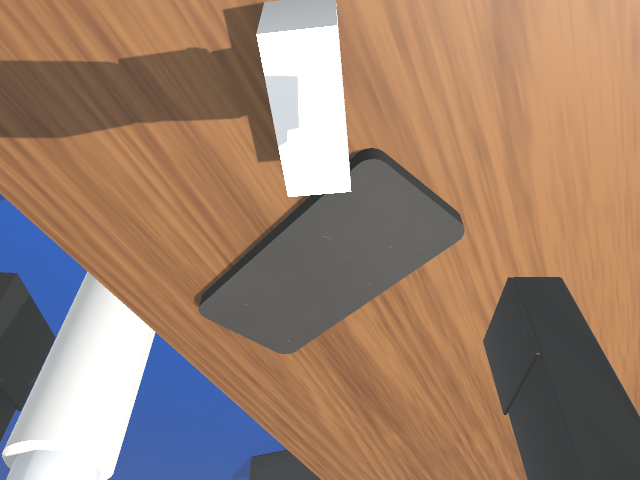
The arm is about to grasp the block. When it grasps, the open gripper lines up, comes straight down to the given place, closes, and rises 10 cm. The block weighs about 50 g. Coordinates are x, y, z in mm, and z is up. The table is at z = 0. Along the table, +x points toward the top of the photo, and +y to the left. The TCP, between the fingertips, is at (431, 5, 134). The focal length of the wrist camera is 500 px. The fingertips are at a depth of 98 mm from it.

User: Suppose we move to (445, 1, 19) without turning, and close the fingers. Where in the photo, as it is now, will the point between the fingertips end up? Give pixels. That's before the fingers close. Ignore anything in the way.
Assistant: (303, 20)

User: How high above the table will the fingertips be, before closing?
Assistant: 19 mm

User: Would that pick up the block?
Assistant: Yes
